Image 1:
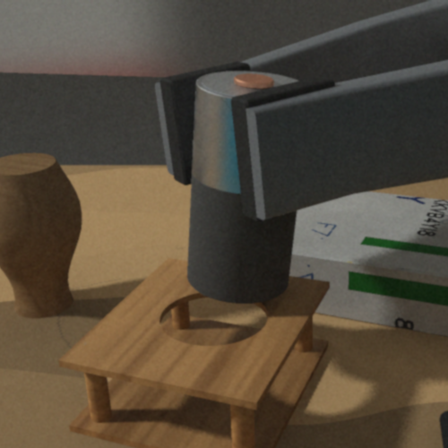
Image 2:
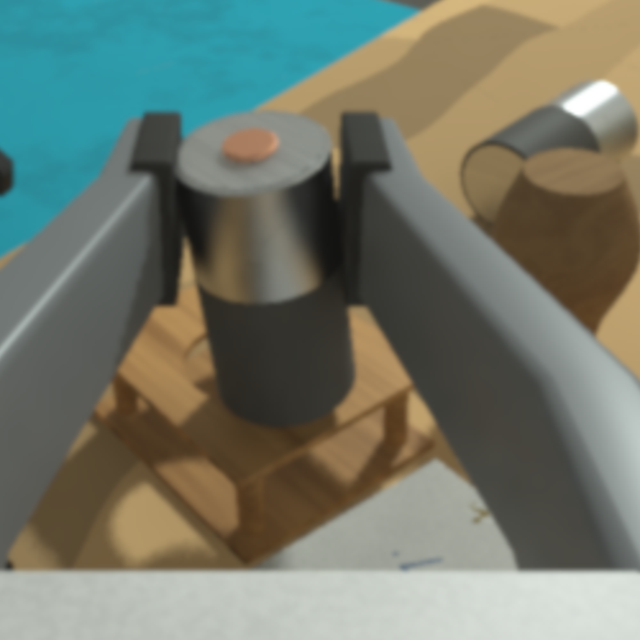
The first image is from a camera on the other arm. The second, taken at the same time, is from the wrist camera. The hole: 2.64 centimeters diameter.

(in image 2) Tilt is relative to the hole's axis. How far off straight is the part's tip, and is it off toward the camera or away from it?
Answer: 4.3°, away from the camera

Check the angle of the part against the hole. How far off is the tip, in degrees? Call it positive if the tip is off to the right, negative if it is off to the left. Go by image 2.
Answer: +4.6°

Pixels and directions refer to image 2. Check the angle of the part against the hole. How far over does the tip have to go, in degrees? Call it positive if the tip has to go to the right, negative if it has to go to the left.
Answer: -4.6°

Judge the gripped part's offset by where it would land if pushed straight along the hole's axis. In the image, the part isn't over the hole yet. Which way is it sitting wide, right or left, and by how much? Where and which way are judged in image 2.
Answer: Right, 7 mm

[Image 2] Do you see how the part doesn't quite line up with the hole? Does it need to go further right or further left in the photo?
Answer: It needs to go further left.

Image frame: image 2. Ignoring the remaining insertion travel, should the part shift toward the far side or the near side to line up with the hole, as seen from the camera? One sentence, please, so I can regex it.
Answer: It should shift toward the far side.
